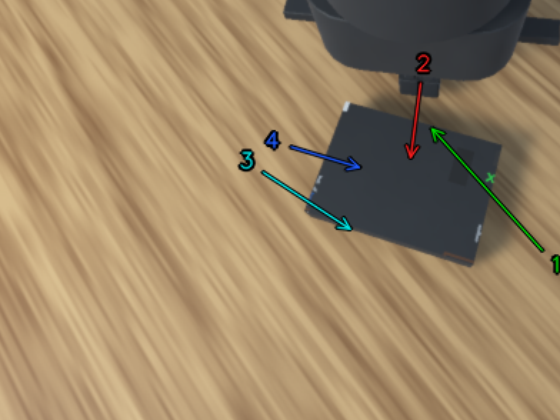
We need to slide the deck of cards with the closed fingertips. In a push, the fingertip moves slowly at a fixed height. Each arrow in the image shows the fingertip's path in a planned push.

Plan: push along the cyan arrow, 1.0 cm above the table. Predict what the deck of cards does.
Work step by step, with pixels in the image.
The push goes from [263, 172] to [349, 228].
In the image, it goes mostly right.
The center of mass is at [405, 181].
The push's line passes below the center of mass.
Pushing right, below the center of mass, turns it counterclockwise.
Answer: It slides, and turns counterclockwise by about 25° (seen from above).
